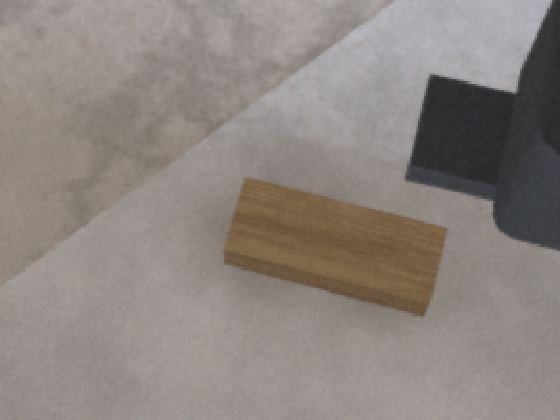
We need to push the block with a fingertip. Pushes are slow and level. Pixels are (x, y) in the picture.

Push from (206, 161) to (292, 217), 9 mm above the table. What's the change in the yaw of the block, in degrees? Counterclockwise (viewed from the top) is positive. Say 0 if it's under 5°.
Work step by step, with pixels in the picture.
In the picture, it goes mostly right.
The center of mass is at (334, 246).
The push's line passes through the center of mass.
Pushing right, through the center of mass, slides it with almost no turn.
Answer: 0
